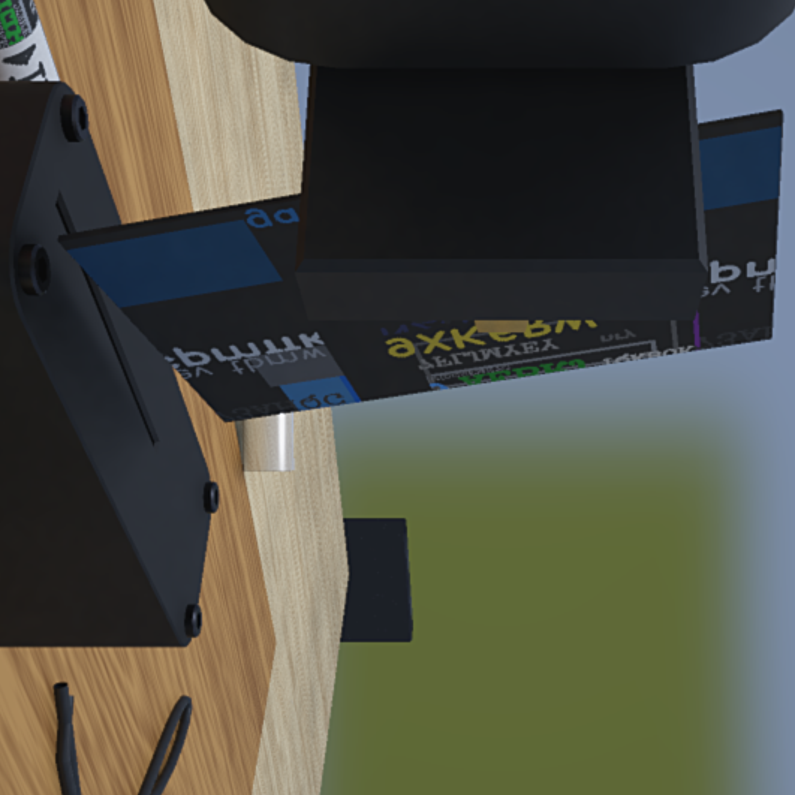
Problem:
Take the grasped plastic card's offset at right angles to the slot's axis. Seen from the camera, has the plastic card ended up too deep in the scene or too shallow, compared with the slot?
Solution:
Too shallow

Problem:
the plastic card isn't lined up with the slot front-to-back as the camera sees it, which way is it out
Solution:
forward, toward the camera

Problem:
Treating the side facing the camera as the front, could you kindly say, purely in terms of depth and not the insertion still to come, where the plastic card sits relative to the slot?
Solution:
In front of it

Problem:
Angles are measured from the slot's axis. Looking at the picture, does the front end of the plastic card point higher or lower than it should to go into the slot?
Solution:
lower

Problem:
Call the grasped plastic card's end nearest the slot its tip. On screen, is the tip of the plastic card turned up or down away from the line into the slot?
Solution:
down

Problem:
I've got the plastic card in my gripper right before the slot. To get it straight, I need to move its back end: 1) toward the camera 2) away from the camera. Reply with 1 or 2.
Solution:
2

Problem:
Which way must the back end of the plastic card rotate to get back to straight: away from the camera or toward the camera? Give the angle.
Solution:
Away from the camera, 6°

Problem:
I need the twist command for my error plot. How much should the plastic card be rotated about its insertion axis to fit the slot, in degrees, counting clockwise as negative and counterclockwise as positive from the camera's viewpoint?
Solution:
-11°

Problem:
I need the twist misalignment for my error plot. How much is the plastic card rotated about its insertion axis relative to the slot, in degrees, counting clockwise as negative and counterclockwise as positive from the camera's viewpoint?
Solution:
11°

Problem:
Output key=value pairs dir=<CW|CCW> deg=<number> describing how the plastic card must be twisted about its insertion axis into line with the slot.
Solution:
dir=CW deg=11
